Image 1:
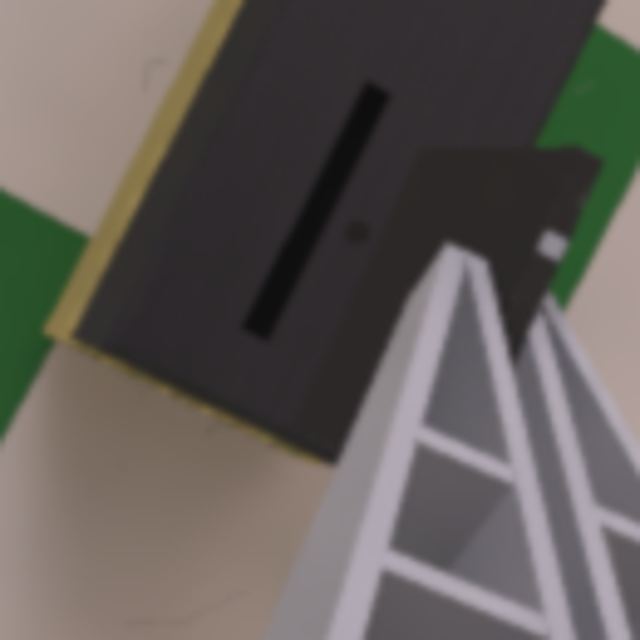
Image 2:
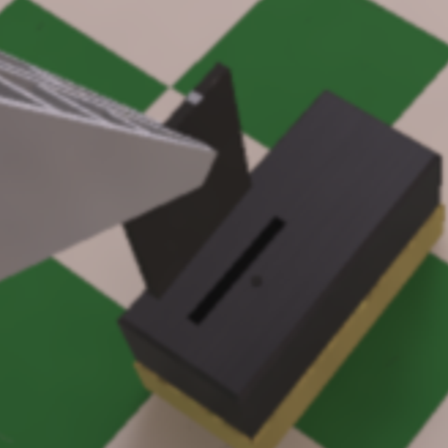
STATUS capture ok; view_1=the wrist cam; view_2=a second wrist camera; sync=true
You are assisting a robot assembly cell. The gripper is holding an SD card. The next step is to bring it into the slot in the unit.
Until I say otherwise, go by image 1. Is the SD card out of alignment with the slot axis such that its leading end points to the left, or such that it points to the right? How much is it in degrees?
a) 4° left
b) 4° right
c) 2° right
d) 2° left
d
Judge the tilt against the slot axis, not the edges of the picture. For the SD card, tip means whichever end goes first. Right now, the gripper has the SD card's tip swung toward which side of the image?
Left
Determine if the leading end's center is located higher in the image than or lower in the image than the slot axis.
lower
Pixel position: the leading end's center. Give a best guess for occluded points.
(368, 292)
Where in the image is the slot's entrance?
(317, 210)
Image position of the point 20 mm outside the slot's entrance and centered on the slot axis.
(383, 211)
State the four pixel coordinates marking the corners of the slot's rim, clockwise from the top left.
(366, 79), (392, 94), (267, 342), (240, 328)
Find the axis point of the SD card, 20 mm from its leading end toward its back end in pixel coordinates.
(457, 307)
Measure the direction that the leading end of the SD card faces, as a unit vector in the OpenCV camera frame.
[-0.39, -0.07, 0.92]
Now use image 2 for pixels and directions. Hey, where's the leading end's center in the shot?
(201, 239)
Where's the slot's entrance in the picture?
(237, 269)
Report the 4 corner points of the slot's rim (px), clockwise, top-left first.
(275, 215), (287, 222), (198, 326), (186, 318)
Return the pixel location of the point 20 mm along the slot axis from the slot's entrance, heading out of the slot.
(221, 210)
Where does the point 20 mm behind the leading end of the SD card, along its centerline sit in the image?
(183, 172)
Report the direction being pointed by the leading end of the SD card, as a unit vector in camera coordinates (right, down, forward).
[-0.03, 0.48, 0.88]
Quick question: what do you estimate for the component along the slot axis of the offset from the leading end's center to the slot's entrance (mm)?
21.4
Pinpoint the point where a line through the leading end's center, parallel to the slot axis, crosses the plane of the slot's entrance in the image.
(221, 300)
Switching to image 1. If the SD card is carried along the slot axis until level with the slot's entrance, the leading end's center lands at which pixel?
(299, 283)
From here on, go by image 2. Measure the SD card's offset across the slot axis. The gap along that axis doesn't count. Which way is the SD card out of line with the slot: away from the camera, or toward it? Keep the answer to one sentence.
It is out of line toward the camera.
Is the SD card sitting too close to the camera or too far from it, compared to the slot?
Too close
